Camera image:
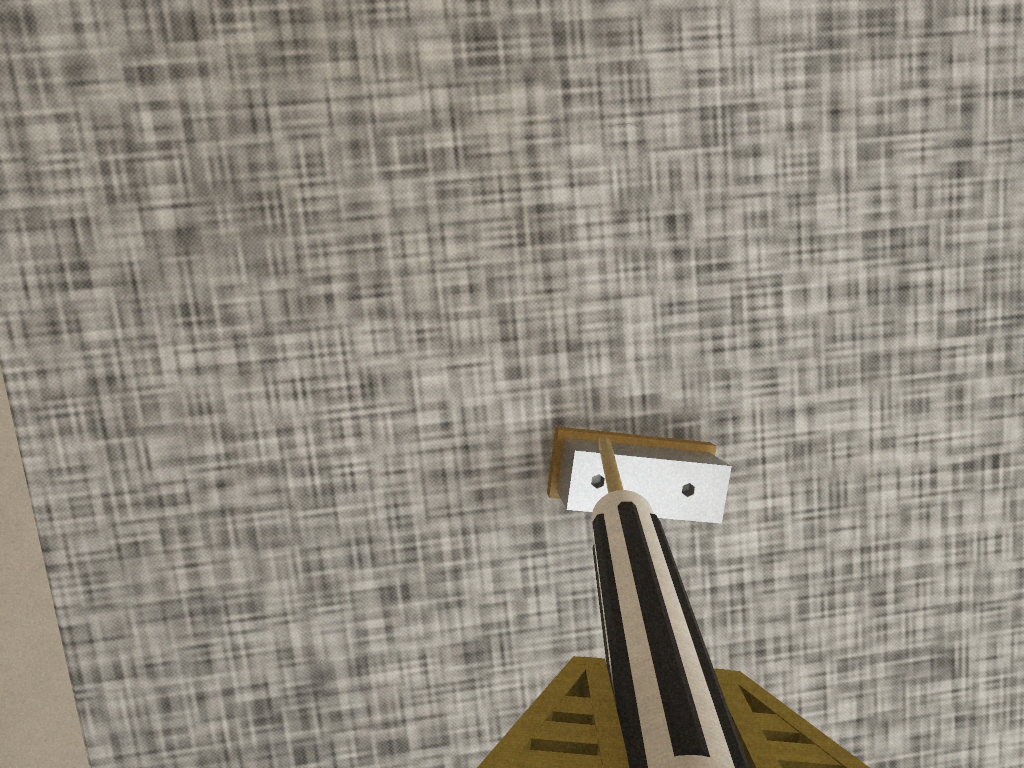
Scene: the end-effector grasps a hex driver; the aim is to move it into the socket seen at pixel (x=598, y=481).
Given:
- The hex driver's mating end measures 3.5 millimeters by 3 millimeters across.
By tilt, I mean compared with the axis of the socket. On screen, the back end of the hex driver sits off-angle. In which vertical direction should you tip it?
Up
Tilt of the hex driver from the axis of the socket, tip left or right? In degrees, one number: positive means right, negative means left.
+9
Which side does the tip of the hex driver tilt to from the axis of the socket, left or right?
right
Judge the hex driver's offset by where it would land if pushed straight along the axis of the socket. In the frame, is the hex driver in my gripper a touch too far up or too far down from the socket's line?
up
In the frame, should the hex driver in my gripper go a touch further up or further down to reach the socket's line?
down
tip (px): x=604, y=441
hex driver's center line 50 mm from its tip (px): x=623, y=521
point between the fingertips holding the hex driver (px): x=654, y=677
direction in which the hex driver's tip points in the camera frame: [0.06, -0.23, 0.97]
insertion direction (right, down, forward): [-0.10, -0.14, 0.98]
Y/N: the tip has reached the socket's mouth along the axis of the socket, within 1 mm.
no
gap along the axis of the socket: 10.2 mm
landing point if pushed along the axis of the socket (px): x=595, y=433
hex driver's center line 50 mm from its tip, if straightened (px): x=664, y=500
